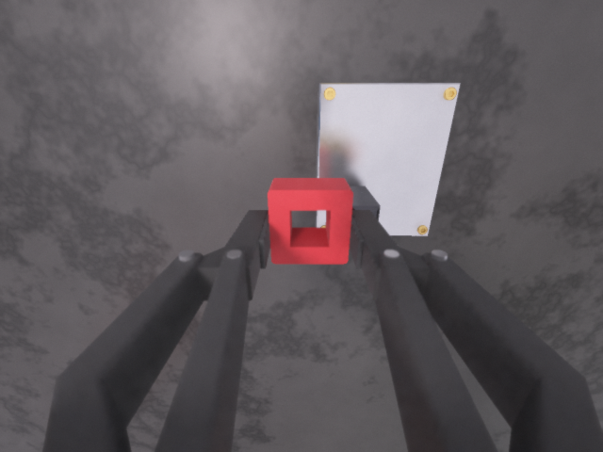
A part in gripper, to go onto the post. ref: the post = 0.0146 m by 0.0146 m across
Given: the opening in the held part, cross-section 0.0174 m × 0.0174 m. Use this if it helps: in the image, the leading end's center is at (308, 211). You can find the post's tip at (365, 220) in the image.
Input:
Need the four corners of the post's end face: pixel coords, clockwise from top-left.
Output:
(356, 210), (377, 210), (374, 229), (354, 229)

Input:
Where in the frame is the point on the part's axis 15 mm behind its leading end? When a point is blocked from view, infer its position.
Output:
(309, 223)

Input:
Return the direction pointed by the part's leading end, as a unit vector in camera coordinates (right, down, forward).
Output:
[0.00, -0.42, 0.91]

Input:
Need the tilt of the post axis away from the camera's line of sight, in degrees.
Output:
26

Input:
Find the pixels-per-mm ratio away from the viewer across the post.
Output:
1.8

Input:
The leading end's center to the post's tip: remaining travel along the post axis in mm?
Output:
0.2 mm

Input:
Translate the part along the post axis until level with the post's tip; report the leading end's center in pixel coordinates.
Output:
(308, 211)

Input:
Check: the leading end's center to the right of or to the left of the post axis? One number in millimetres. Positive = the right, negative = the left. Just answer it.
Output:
-26.0

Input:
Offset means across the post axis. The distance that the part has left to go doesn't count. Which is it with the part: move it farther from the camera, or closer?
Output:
Move it farther from the camera, 13.9 mm.
